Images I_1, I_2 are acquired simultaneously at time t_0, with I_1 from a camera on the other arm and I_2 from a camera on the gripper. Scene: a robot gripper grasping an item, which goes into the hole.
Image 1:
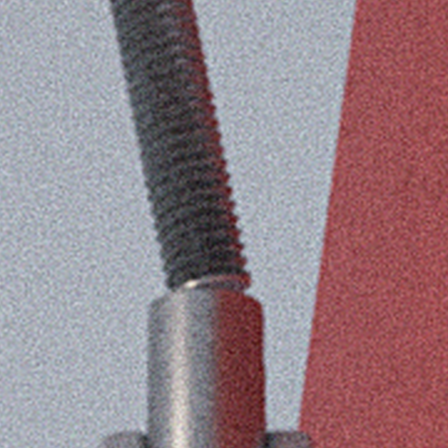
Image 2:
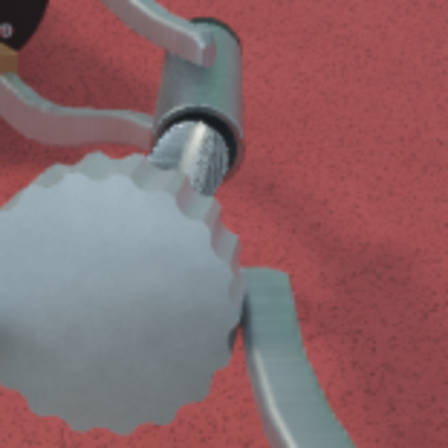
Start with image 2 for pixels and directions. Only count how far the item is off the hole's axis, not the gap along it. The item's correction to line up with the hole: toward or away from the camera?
Toward
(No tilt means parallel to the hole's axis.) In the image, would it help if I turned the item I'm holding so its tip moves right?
No
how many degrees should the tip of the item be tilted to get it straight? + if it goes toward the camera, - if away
+11°
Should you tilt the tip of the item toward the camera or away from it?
toward
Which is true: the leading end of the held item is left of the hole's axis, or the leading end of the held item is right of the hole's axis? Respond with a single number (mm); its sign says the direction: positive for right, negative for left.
-1
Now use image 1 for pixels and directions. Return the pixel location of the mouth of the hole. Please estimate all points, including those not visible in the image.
(206, 307)
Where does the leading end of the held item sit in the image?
(210, 293)
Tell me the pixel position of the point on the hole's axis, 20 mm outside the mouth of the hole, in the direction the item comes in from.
(205, 205)
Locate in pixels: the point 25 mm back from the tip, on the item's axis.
(184, 162)
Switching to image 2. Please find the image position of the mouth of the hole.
(197, 148)
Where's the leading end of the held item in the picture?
(193, 156)
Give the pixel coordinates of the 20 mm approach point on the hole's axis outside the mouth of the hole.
(194, 188)
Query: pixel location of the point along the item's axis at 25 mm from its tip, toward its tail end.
(175, 185)
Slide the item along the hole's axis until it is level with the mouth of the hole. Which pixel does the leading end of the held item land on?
(193, 152)
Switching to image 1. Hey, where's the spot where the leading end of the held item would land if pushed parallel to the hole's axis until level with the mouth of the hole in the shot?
(211, 305)
